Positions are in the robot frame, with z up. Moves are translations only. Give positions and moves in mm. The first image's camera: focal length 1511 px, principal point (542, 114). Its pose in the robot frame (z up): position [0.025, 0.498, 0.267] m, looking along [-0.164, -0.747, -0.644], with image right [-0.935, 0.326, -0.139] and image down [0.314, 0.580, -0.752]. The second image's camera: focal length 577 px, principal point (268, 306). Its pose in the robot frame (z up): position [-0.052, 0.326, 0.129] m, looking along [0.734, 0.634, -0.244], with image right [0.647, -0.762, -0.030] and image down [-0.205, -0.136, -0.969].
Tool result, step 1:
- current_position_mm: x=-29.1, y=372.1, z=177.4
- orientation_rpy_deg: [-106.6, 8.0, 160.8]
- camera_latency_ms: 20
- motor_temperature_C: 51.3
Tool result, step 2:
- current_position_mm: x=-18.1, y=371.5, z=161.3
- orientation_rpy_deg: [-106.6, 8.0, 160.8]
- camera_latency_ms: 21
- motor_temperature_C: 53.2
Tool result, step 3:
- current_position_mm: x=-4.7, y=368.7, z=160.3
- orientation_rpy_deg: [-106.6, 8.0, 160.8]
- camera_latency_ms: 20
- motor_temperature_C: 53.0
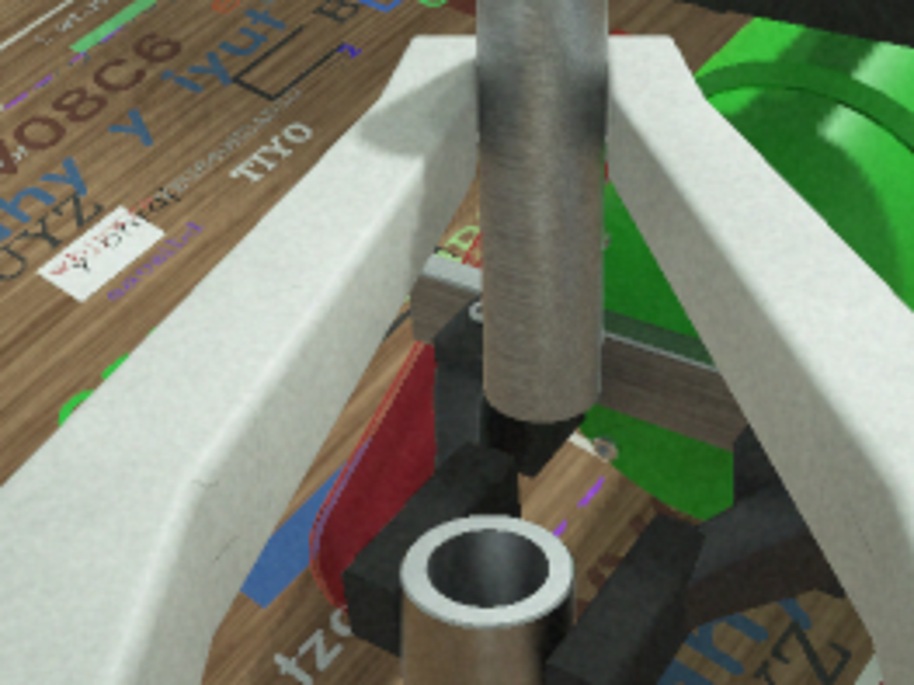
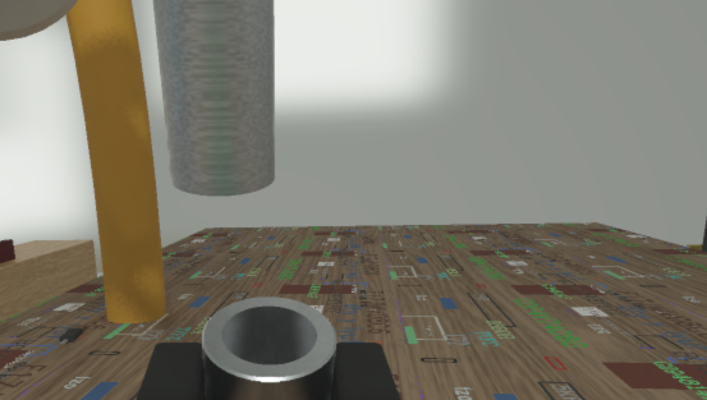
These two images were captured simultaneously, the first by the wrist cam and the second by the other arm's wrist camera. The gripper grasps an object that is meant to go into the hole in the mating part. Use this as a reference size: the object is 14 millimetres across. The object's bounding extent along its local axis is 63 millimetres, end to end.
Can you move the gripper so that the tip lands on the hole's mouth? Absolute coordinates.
x=7.6, y=372.0, z=134.7
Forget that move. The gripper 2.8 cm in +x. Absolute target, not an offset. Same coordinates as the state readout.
x=23.3, y=368.7, z=160.3
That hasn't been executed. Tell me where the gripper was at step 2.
x=-18.1, y=371.5, z=161.3
